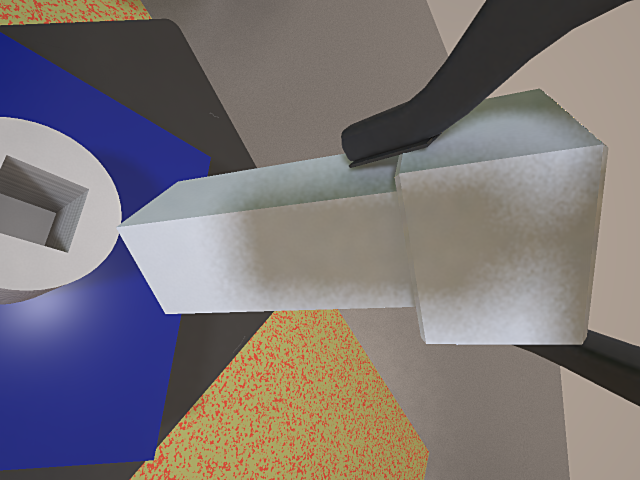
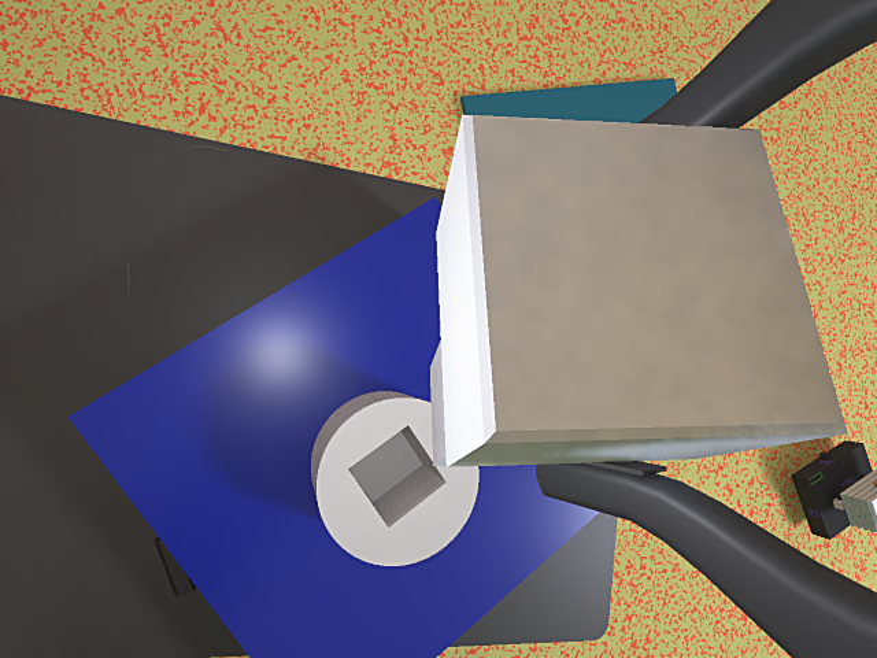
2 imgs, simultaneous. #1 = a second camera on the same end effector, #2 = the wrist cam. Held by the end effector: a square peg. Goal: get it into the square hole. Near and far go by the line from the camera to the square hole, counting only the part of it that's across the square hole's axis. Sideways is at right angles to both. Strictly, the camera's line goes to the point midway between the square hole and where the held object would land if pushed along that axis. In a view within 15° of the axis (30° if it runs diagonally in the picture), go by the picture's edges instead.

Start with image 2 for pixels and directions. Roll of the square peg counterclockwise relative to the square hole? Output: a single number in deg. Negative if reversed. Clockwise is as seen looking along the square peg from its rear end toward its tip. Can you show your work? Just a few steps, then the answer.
Across its tip, its midline runs from x=476, y=368 to x=482, y=464
Matched to the square hole, that would run from x=450, y=376 to x=510, y=454
So it's rolled about 35° clockwise
=> -35
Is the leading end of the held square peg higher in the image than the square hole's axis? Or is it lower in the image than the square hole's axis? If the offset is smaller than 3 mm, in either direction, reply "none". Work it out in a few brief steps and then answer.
Tip at x=479, y=414, square hole at x=398, y=475
Gap along the axis ≈ 66.6 mm
Pushed straight in, it lands at x=420, y=396
Its miss has a component of 78.4 px up in the image
Scale that way ≈ 2.49 px/mm
Offset = 78.4 / 2.49 = 31.5 mm
=> higher
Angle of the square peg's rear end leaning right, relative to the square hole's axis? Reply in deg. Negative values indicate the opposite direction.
-10
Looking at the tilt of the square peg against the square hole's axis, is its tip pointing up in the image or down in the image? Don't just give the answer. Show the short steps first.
Tip at x=479, y=414
50 mm back along its center line: x=526, y=370
If it were straight, that would be at x=572, y=443
The difference has a component of 72.7 px up in the image
At about 5.09 px/mm, that's 72.7 / 5.09 = 14.3 mm
Its rear end leans asin(14.3 / 50) = 17° that way, so its tip points down in the image
=> down
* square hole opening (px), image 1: x=38, y=205
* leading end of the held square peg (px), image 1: x=172, y=244
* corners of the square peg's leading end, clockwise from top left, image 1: x=115, y=227, x=177, y=181, x=212, y=257, x=165, y=314
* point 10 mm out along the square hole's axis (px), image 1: x=47, y=197
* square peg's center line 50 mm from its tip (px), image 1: x=336, y=228
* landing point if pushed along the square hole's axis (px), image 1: x=78, y=283
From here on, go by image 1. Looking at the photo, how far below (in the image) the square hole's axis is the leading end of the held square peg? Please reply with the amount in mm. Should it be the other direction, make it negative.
+31.9
